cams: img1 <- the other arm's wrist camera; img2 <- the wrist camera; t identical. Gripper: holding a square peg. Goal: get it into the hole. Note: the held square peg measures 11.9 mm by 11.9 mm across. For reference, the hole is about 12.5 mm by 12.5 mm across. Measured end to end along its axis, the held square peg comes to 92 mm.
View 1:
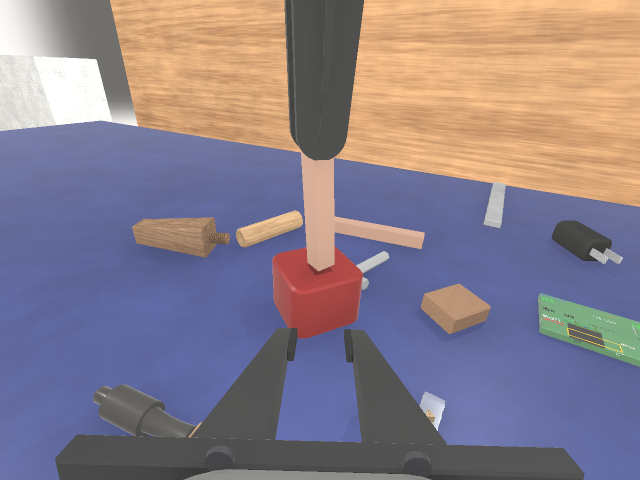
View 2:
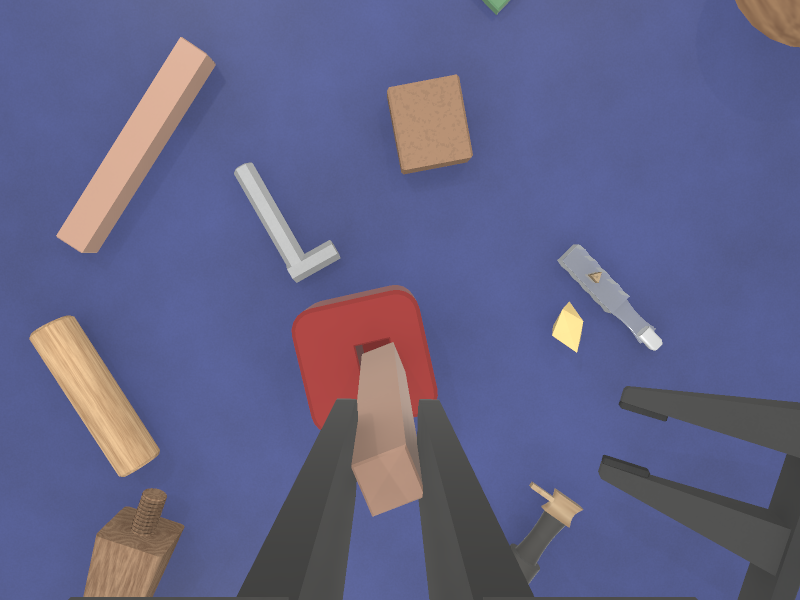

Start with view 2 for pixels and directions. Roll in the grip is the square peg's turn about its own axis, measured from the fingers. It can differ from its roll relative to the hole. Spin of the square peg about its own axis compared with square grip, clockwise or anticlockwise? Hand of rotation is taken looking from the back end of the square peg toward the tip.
anticlockwise
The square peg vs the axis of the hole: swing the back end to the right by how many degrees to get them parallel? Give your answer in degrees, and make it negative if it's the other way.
-1
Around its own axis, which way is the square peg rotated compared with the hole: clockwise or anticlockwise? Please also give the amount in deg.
anticlockwise, 9°
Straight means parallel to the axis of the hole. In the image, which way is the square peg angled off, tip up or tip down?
Tip up
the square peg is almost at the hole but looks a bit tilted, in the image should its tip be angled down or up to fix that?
its tip should be angled down.
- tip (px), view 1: (321, 263)
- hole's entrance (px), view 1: (320, 267)
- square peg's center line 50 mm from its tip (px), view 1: (318, 186)
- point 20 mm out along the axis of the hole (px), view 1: (321, 239)
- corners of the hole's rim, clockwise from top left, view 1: (307, 264), (324, 260), (333, 270), (315, 274)
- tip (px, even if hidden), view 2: (383, 362)
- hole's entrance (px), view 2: (375, 359)
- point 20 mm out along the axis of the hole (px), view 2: (374, 370)
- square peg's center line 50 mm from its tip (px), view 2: (385, 410)
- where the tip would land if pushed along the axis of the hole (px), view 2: (383, 360)
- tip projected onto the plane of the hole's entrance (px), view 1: (320, 269)
